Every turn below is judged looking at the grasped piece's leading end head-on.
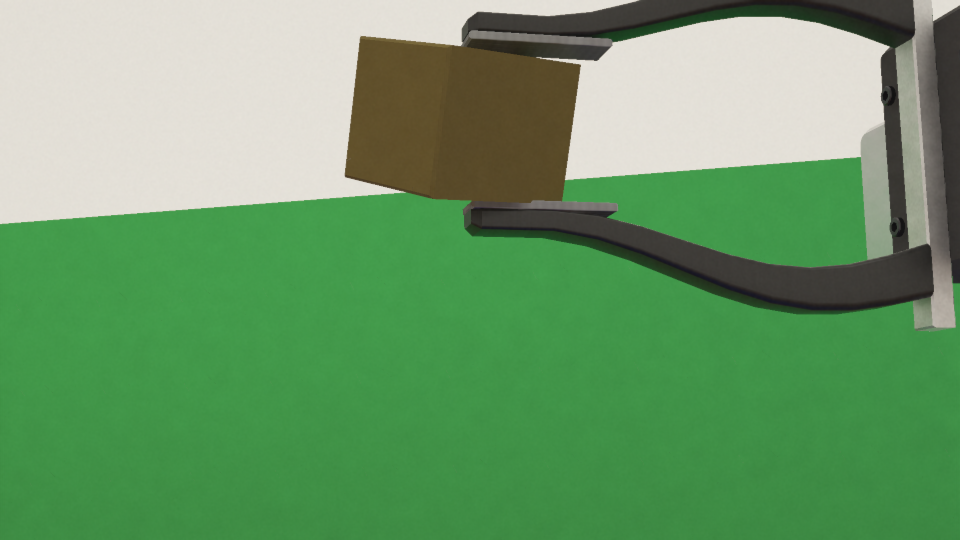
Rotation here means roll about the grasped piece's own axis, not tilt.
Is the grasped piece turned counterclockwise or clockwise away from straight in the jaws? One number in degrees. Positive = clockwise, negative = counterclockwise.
18
